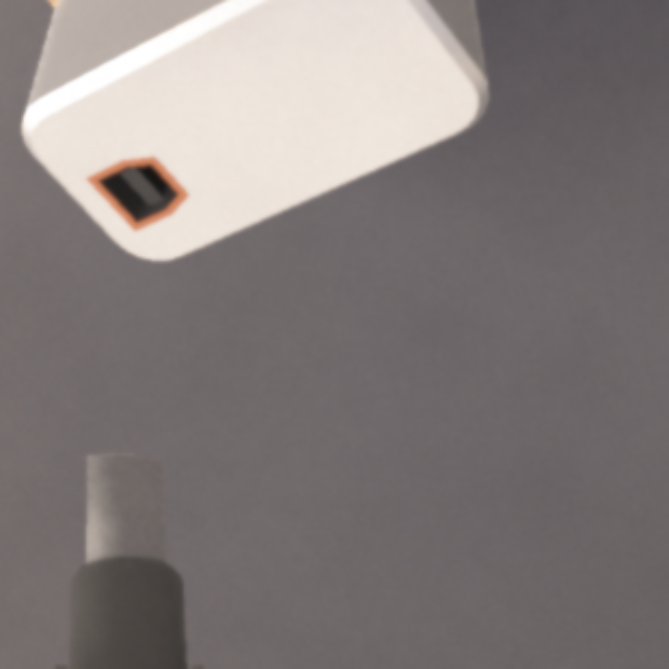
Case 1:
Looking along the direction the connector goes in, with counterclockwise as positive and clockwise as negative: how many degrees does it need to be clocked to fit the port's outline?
38°
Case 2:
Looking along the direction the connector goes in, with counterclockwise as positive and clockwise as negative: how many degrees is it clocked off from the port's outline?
-38°
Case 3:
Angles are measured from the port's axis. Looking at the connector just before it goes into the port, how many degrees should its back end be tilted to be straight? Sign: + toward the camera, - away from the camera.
+3°
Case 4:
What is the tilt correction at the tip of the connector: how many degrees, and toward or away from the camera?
3° away from the camera
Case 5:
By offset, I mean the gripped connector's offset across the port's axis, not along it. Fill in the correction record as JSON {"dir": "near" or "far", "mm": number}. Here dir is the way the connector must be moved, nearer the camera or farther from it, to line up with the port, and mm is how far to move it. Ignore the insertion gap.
{"dir": "far", "mm": 3}
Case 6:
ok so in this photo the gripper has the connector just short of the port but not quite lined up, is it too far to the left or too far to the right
too far to the right
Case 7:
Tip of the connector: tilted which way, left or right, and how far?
8° to the left
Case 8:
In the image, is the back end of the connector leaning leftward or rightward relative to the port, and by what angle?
Rightward, 8°
